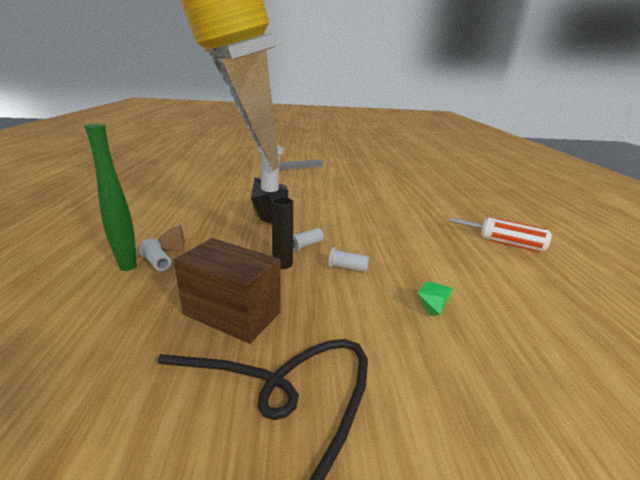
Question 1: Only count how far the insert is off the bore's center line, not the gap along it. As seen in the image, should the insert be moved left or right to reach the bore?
Right
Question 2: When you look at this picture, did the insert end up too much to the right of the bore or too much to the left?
left
